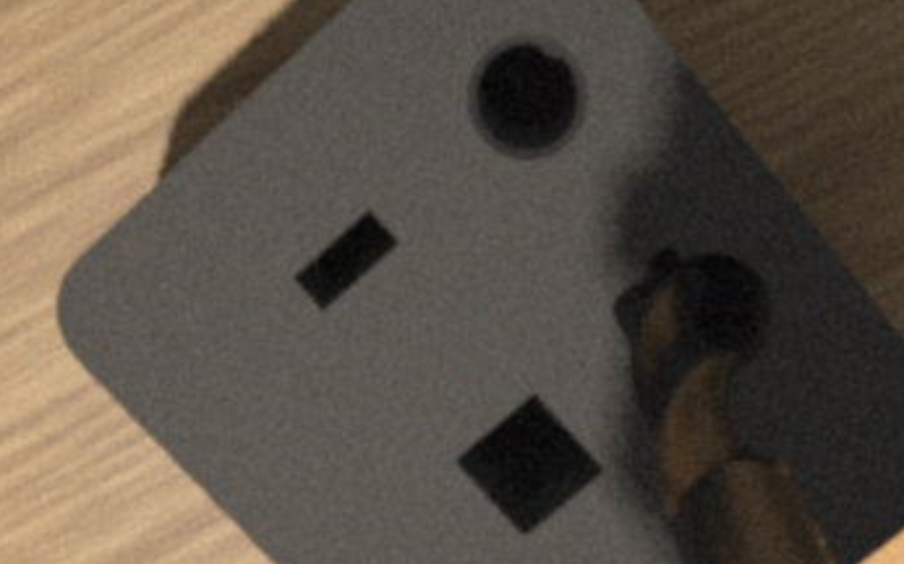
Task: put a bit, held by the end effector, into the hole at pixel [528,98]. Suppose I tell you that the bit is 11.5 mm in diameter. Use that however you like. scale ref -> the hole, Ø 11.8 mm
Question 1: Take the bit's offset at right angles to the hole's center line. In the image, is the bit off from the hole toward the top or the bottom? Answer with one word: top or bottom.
bottom
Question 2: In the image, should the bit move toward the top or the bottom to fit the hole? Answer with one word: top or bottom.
top
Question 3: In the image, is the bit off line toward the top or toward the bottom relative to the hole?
Toward the bottom
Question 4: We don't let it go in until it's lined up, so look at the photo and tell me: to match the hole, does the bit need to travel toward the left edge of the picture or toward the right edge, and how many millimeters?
Toward the left edge, 15.5 mm
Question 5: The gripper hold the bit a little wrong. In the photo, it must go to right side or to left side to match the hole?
Left side
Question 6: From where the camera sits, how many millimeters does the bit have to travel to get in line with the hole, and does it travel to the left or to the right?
15.5 mm, to the left
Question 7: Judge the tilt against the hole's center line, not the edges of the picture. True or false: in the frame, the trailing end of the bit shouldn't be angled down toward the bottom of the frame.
True
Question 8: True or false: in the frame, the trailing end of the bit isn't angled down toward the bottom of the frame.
False
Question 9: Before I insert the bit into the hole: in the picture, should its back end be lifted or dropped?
Lifted
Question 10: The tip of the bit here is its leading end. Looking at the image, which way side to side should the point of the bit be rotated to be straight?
Right
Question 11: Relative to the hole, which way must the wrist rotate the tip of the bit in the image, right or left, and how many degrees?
Right, 2 degrees
